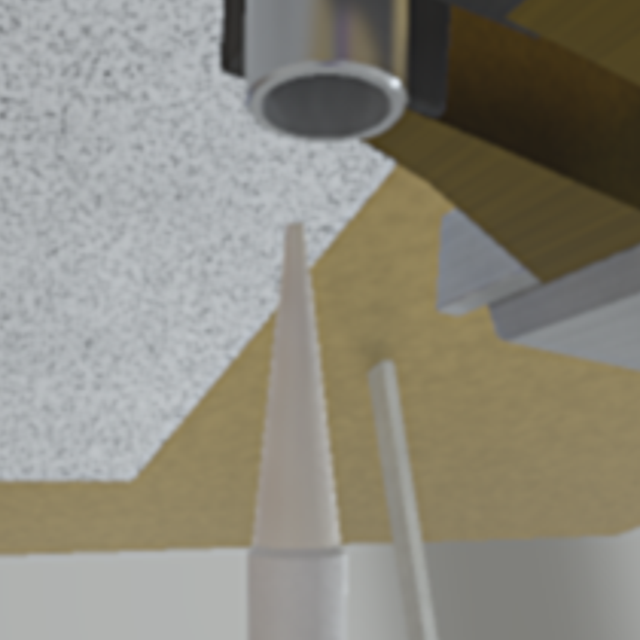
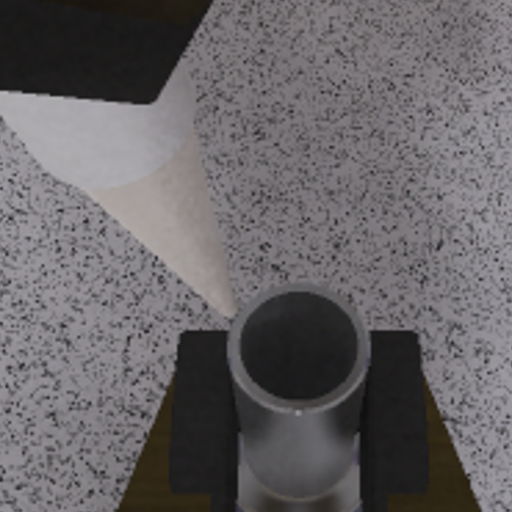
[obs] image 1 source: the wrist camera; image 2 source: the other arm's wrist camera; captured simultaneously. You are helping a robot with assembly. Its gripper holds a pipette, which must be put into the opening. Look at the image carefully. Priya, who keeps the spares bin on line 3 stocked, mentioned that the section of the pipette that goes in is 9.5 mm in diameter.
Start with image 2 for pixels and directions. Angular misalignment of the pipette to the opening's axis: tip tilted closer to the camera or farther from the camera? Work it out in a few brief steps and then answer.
Tip at [228, 308]
30 mm back along its center line: [132, 147]
If it were straight, that would be at [198, 116]
The difference has a component of 23.2 px closer to the camera
At about 11.48 px/mm, that's 23.2 / 11.48 = 2.0 mm
Its tail end leans asin(2.0 / 30) = 4° that way, so its tip points farther from the camera
Answer: Farther
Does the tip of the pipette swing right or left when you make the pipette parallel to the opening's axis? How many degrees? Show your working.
Tip at [228, 308]
30 mm back along its center line: [132, 147]
If it were straight, that would be at [198, 116]
The difference has a component of 67.3 px left
At about 14.71 px/mm, that's 67.3 / 14.71 = 4.6 mm
Its tail end leans asin(4.6 / 30) = 9° that way, so its tip points right
Answer: 9° left
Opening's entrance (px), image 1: [325, 108]
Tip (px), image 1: [295, 224]
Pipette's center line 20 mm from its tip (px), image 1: [295, 421]
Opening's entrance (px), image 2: [298, 344]
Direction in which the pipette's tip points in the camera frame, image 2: [0.15, 0.45, 0.88]
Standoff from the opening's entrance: 8.8 mm
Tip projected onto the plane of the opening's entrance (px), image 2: [234, 344]
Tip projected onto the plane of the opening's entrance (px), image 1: [295, 138]
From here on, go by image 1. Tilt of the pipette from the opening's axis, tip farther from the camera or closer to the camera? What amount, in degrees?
10° closer
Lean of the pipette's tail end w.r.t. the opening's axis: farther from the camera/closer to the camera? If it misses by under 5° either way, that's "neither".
Farther
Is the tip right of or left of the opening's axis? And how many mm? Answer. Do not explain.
3.0 mm left
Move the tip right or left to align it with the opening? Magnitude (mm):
3.0 mm right
